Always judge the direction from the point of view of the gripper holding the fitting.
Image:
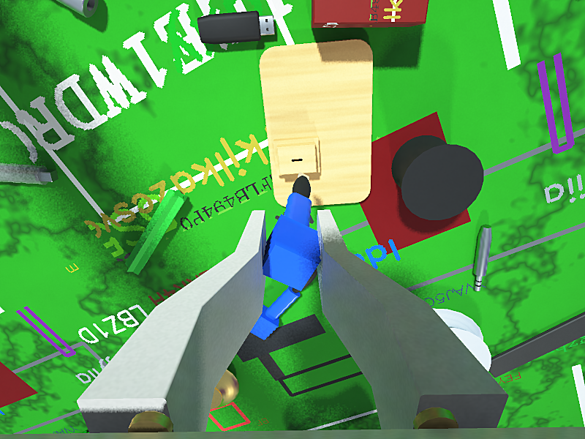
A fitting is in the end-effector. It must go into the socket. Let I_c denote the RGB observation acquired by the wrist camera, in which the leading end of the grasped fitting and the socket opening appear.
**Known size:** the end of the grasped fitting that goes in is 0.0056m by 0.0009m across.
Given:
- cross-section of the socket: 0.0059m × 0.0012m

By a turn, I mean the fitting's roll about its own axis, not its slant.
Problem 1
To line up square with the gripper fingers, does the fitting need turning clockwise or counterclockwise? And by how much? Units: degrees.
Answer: counterclockwise, 26°

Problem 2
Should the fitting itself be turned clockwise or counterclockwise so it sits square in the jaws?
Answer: counterclockwise
